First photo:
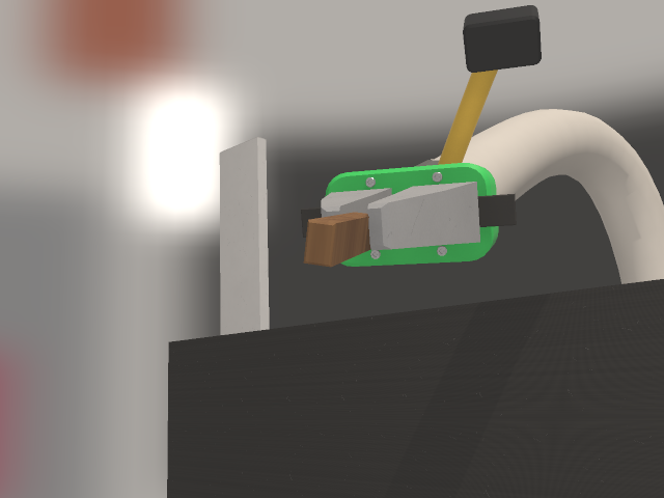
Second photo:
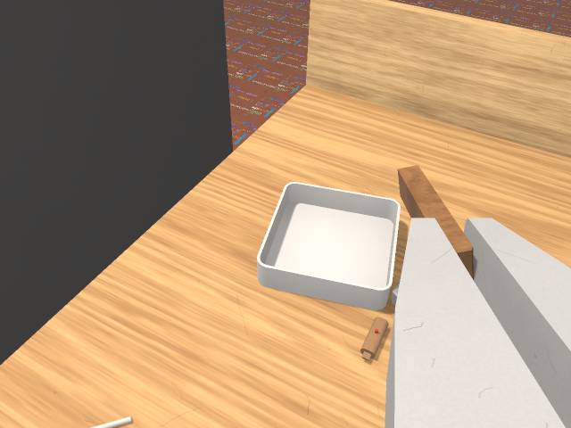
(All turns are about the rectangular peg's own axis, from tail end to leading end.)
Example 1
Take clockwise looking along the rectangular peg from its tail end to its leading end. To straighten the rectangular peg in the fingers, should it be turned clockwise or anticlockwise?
Clockwise
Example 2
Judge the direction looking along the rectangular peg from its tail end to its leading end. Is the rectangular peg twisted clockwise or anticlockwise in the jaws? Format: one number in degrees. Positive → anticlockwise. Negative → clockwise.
10.7
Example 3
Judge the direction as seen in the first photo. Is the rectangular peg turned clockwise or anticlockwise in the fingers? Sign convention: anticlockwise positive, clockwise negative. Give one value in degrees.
-10.7
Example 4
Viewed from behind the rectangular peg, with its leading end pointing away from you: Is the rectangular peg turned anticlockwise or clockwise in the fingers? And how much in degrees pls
10.7° anticlockwise
